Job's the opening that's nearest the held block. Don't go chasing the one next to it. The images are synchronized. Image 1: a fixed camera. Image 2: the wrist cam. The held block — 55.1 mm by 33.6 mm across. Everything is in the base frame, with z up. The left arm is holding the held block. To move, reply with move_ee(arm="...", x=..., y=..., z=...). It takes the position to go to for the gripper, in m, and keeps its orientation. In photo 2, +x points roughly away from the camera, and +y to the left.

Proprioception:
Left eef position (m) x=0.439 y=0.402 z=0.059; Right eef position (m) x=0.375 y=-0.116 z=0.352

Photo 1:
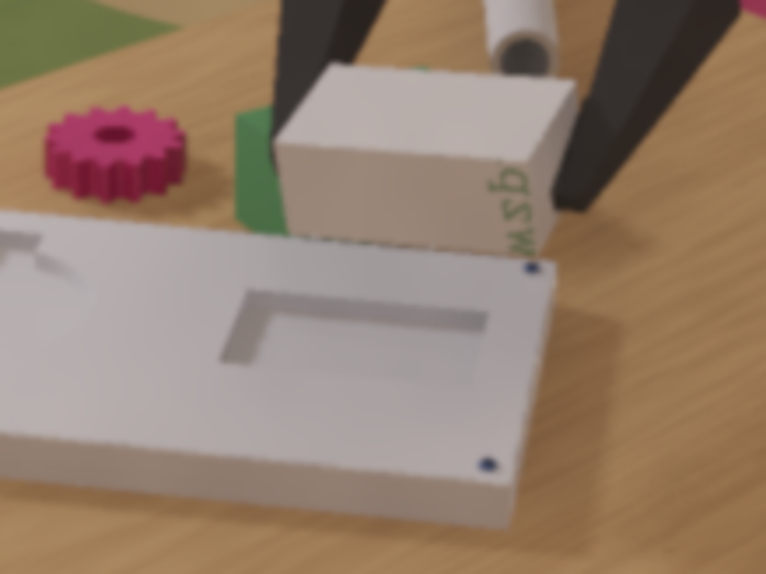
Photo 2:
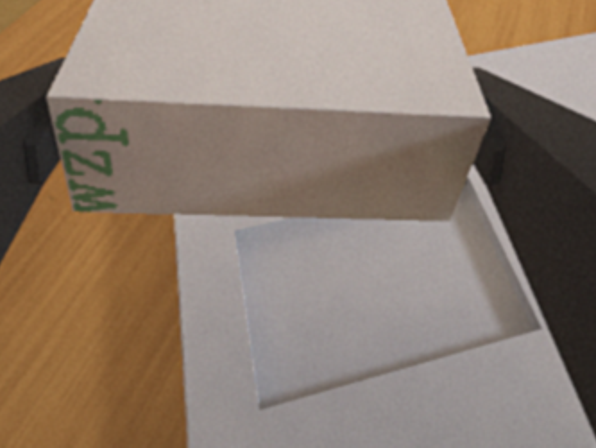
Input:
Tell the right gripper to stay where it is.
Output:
move_ee(arm="right", x=0.375, y=-0.116, z=0.352)
